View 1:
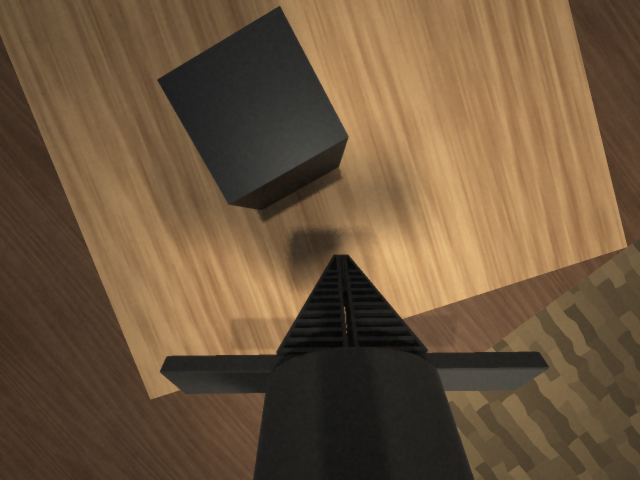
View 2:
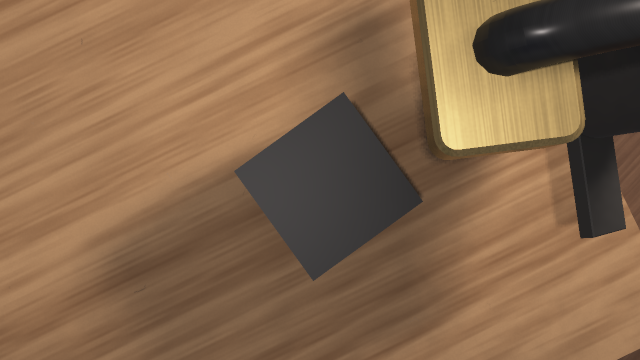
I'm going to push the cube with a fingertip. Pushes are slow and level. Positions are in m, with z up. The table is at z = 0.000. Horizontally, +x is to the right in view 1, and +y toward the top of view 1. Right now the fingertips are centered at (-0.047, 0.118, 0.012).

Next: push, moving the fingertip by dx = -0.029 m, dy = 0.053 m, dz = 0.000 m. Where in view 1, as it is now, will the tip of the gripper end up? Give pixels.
(287, 165)

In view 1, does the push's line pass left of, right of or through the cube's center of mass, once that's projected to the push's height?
Through it

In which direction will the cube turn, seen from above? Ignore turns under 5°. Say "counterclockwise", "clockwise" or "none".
none
